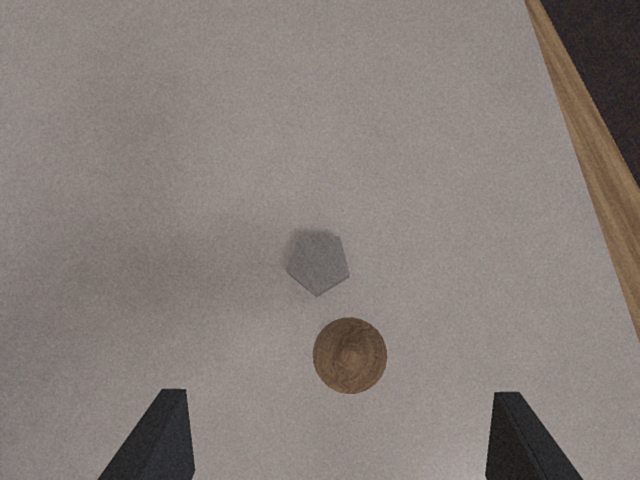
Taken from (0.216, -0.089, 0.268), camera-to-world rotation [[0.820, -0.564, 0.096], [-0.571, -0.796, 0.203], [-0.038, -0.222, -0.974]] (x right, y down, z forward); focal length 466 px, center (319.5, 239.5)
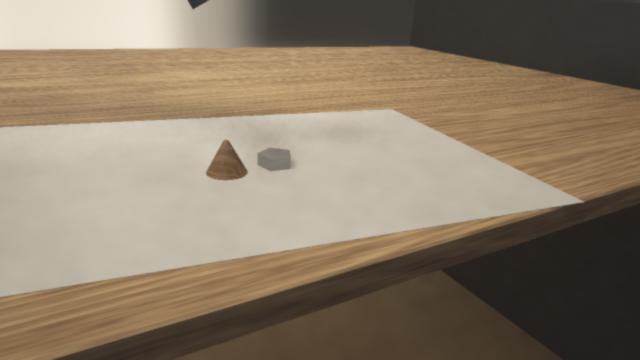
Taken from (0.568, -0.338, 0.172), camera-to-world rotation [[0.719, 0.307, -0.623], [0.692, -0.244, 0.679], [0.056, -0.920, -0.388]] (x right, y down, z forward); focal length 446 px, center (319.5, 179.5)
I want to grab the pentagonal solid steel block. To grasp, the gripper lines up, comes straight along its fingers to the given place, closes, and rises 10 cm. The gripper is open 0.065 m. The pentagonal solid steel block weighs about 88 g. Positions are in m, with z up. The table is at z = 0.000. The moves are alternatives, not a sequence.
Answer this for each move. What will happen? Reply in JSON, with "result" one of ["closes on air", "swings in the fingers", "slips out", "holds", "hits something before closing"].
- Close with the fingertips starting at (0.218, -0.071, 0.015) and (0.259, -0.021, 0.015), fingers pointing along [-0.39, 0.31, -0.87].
{"result": "slips out"}
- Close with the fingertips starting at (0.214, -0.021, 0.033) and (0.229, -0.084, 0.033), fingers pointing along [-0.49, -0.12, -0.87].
{"result": "closes on air"}
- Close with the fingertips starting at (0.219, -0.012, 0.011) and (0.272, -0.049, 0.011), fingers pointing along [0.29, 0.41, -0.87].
{"result": "holds"}
